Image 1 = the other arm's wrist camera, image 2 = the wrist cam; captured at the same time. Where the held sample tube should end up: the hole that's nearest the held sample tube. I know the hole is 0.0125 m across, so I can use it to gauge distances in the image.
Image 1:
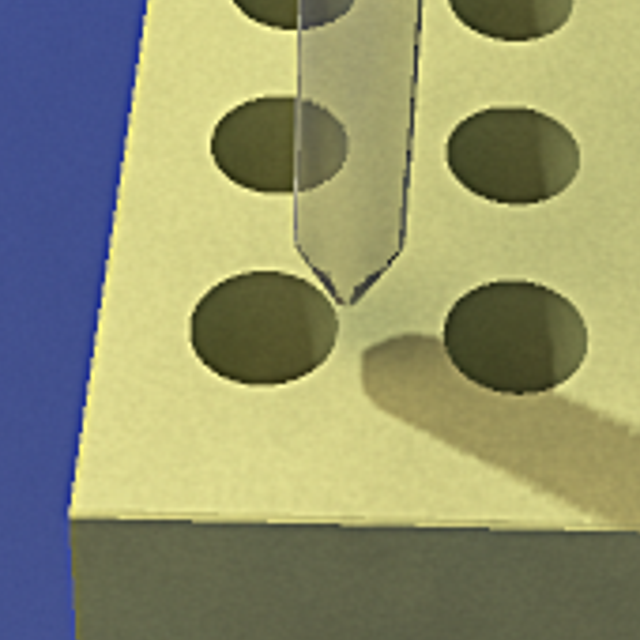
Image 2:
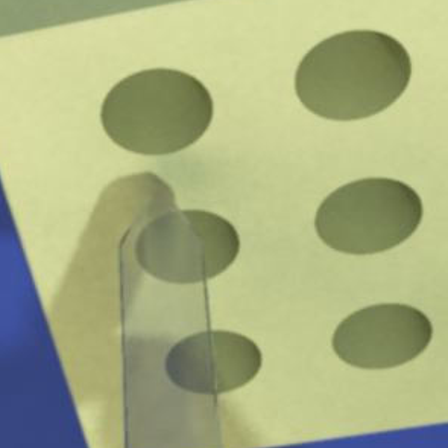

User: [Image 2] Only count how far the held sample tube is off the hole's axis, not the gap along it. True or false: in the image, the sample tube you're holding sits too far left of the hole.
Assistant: True
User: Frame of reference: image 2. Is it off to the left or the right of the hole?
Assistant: left
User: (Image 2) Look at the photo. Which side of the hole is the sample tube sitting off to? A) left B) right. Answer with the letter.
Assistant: A
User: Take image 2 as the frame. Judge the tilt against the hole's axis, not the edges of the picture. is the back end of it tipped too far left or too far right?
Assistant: left
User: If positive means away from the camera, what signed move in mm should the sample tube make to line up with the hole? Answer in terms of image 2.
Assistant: -6.9 mm
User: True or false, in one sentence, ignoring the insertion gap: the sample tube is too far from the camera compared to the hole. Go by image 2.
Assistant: True, it is too far from the camera.
